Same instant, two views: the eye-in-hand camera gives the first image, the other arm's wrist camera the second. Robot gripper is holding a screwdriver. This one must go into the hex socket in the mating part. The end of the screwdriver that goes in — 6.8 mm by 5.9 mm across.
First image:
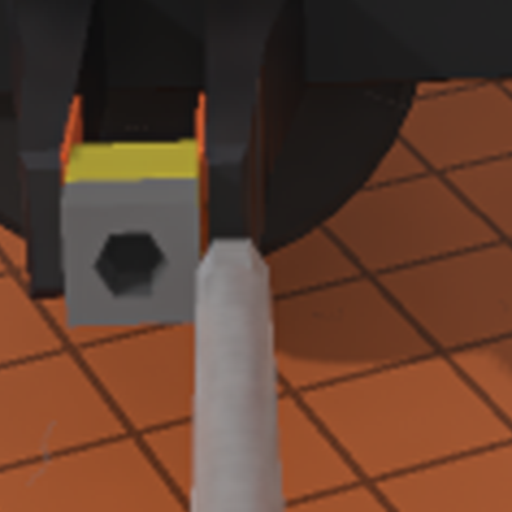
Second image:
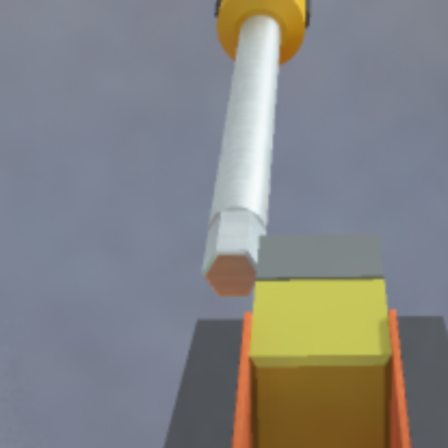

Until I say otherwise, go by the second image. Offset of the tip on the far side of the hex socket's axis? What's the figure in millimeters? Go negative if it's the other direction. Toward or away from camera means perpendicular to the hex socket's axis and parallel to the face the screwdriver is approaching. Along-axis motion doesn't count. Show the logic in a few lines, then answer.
The second image: tip at (232, 275), hex socket at (319, 283)
The first image: tip at (232, 268), hex socket at (131, 265)
Let g be the gap along the axis, d the offset away from the second image's camera, and s the offset to the right in the second image
s ≈ -9.7 mm
In the second image it looks 1.0 mm out along the axis: 0.5 g - 0.86 d - 0.06 s = 1.0
In the first image it looks -0.7 mm out along the axis: 0.29 g + 0.93 d + 0.21 s = -0.7
Solving: g = 2.2 mm, d = 0.8 mm
Answer: 0.8

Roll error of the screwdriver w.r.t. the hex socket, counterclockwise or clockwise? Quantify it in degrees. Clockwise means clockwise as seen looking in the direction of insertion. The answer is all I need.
0°

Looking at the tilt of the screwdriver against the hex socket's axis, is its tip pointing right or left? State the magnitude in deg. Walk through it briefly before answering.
Tip at (232, 275)
50 mm back along its center line: (252, 103)
If it were straight, that would be at (252, 103)
The difference has a component of 0.0 px left
At about 6.85 px/mm, that's 0.0 / 6.85 = 0.0 mm
Its back end leans asin(0.0 / 50) = 0° that way
Answer: 0°

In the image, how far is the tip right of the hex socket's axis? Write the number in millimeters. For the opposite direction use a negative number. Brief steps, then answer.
Tip at (232, 275), hex socket at (319, 283)
Gap along the axis ≈ 2.1 mm
Pushed straight in, it lands at (231, 284)
Its miss has a component of 88.7 px left
Scale that way ≈ 9.18 px/mm
Offset = 88.7 / 9.18 = 9.7 mm
Answer: -9.7

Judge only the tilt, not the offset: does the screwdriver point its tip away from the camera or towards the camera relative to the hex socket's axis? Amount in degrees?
0°
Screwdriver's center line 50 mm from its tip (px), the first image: (236, 457)
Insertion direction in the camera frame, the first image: [-0.05, -0.37, 0.93]
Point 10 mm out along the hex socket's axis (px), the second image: (319, 239)
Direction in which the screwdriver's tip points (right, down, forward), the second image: [0.02, 0.34, -0.94]
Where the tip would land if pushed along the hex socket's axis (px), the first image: (232, 262)

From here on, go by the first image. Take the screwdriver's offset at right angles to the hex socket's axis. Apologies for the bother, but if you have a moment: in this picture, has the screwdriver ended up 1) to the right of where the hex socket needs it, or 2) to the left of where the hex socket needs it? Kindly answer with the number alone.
1

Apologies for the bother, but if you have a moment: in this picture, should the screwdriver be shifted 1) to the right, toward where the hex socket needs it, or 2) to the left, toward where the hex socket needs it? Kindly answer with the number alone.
2
